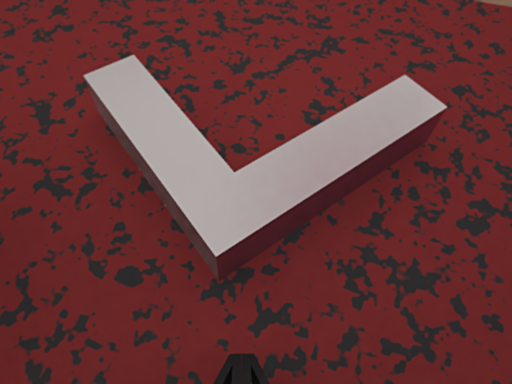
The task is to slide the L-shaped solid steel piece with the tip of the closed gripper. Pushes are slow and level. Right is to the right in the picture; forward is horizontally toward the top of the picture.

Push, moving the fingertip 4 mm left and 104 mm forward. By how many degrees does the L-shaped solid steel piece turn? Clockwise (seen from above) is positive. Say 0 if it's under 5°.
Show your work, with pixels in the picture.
The push goes from [241, 359] to [238, 141].
In the picture, it goes mostly up.
The center of mass is at [253, 156].
The push's line passes left of the center of mass.
Pushing up, left of the center of mass, turns it clockwise.
Answer: 26
